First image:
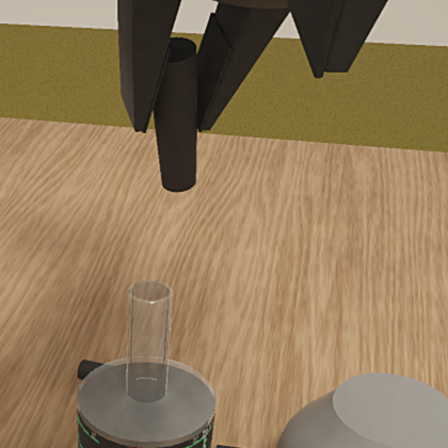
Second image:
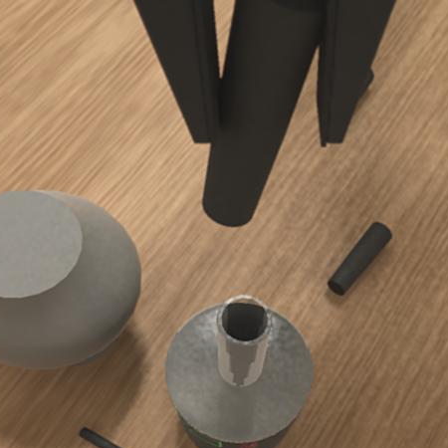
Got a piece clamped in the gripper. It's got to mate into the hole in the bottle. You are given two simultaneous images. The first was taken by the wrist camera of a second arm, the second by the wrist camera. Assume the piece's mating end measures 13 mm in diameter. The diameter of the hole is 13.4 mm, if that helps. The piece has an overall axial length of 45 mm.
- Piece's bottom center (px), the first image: (178, 181)
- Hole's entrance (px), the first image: (150, 290)
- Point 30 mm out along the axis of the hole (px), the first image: (153, 214)
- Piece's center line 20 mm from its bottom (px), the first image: (176, 127)
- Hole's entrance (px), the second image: (244, 319)
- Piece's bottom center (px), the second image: (228, 206)
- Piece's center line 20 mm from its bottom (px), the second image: (249, 128)
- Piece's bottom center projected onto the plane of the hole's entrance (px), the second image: (227, 293)
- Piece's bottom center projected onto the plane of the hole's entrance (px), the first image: (171, 299)
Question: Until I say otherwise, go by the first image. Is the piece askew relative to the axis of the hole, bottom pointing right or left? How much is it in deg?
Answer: 5.6 degrees right
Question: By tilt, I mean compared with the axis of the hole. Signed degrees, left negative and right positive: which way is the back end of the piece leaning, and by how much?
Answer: -5.6°
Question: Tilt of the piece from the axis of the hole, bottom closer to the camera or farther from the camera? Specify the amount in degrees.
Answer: 13.8 degrees farther
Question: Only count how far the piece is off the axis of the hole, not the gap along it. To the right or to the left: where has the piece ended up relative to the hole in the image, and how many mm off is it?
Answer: To the right, 7.7 mm
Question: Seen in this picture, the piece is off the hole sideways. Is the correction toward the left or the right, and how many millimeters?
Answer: Toward the left, 7.7 mm
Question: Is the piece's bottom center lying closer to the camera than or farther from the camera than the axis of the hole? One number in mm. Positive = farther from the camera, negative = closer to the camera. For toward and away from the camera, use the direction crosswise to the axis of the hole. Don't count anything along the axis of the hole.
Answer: -5.4
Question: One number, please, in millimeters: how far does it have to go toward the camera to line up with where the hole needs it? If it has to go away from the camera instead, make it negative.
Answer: -5.4 mm
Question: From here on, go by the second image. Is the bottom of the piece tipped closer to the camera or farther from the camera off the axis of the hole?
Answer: Closer
